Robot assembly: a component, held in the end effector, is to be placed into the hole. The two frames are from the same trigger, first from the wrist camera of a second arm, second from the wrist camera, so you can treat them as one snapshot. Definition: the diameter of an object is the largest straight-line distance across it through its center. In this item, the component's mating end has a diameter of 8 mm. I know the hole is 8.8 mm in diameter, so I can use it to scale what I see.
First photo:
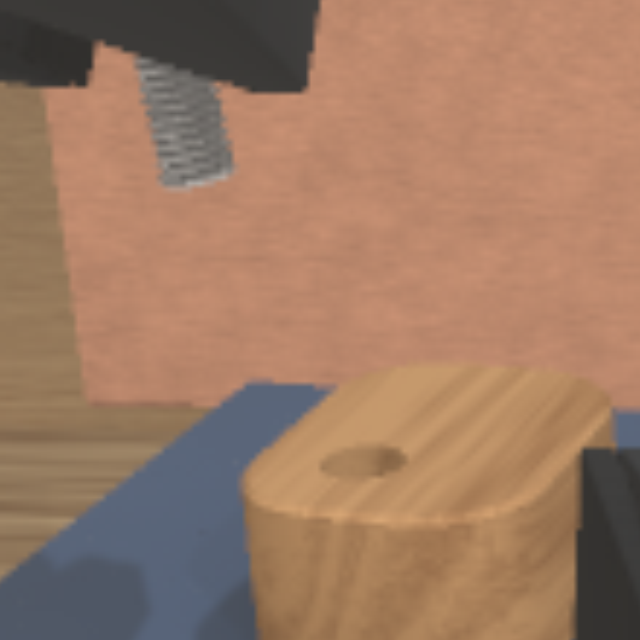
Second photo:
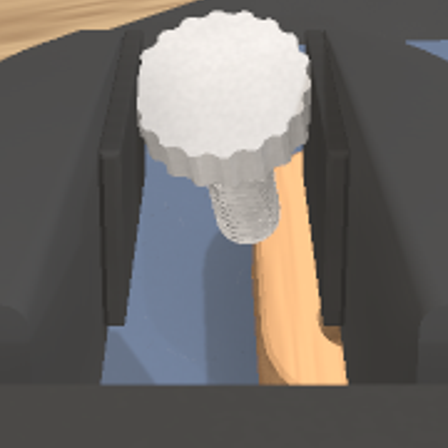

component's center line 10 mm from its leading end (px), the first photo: [176, 81]
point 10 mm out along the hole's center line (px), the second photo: [354, 283]
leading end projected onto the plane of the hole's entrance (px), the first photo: [231, 454]
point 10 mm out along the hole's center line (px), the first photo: [354, 369]
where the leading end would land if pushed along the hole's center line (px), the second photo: [245, 329]
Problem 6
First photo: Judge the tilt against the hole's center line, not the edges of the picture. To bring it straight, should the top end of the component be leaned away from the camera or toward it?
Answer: Lean it 3 degrees toward the camera.
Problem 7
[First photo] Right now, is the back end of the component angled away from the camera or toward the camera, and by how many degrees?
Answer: Away from the camera, 3 degrees
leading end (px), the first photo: [199, 178]
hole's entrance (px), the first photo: [363, 462]
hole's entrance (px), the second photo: [348, 318]
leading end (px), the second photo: [248, 216]
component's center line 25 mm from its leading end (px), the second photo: [223, 95]
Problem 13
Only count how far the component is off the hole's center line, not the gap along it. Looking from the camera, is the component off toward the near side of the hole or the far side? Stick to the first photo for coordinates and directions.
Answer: Far side
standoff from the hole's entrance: 29.8 mm
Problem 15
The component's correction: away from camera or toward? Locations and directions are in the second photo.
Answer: Away from the camera.
